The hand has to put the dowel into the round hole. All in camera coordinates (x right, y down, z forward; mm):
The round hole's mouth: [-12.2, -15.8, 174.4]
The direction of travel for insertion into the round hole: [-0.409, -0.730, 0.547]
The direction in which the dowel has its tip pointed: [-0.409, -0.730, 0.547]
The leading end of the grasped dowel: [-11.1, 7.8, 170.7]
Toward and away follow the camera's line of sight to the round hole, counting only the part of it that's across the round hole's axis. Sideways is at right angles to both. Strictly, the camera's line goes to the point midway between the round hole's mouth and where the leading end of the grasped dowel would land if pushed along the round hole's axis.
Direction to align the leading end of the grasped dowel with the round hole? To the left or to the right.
Right
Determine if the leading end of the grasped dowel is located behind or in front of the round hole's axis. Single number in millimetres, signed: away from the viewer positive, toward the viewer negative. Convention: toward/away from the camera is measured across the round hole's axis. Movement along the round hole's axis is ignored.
+9.1
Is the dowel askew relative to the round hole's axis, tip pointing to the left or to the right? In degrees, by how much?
0.0°
